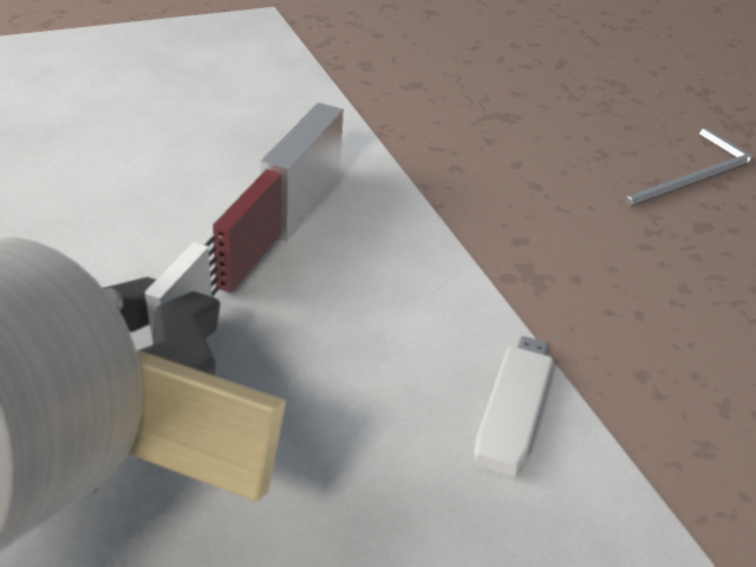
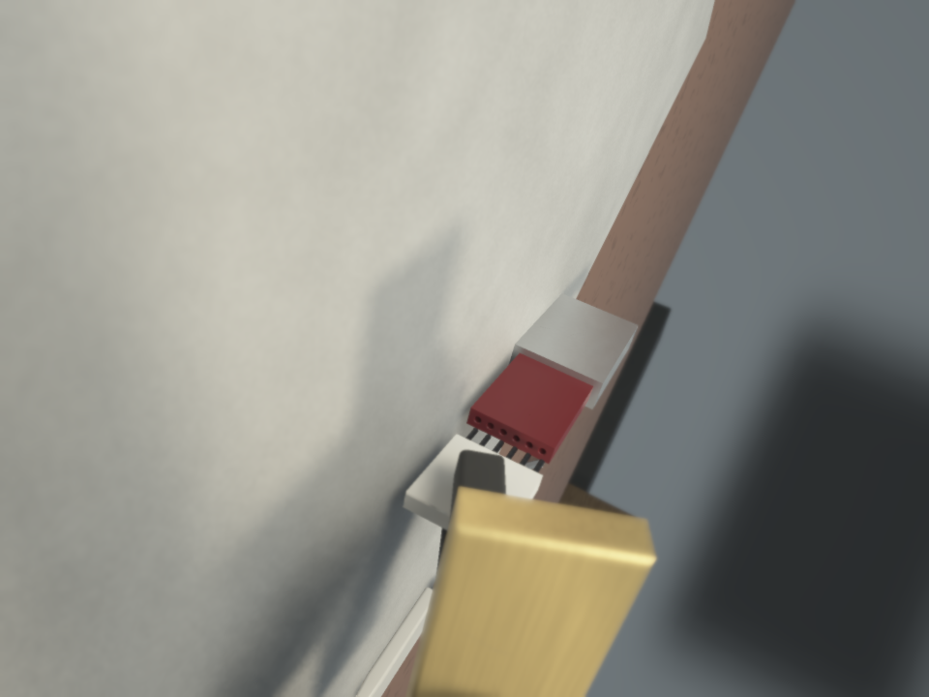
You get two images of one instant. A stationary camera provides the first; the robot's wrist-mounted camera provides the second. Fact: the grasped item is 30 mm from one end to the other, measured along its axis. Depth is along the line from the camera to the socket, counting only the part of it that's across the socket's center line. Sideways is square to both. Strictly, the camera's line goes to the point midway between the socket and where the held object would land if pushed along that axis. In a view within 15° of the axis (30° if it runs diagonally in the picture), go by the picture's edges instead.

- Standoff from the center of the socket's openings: 3.5 mm

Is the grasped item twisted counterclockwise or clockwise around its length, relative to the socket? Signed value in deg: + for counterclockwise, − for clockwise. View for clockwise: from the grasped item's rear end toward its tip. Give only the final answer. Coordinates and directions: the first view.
1

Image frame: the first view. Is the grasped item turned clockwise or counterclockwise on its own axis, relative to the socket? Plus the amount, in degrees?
Counterclockwise, 1 deg
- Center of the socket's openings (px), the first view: (222, 259)
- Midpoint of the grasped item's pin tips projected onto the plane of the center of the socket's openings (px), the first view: (222, 256)
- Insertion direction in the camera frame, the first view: [0.38, -0.57, 0.73]
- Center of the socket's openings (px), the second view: (509, 435)

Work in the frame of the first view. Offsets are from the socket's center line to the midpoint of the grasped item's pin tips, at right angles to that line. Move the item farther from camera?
Yes
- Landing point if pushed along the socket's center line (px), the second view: (513, 438)
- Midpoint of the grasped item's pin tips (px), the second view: (508, 445)
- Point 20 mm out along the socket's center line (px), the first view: (184, 301)
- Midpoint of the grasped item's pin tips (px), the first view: (215, 263)
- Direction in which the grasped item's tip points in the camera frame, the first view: [0.38, -0.57, 0.73]
